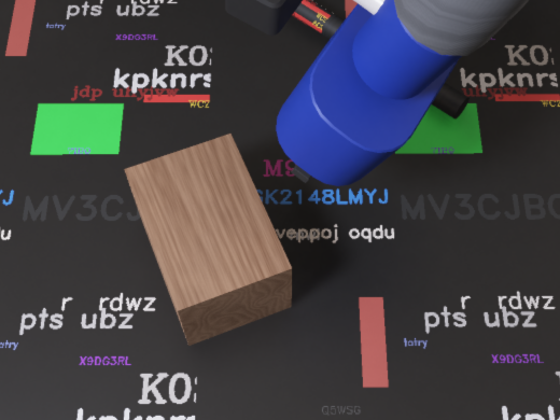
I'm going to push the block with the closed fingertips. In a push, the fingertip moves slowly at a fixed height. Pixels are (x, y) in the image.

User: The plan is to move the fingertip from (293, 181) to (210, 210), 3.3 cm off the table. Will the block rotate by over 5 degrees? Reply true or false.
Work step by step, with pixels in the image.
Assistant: In the image, it goes mostly left.
The center of mass is at (209, 239). Projected to the push's height, it's at (208, 234).
The push's line passes above the center of mass.
Pushing left, above the center of mass, turns it counterclockwise.
Answer: true
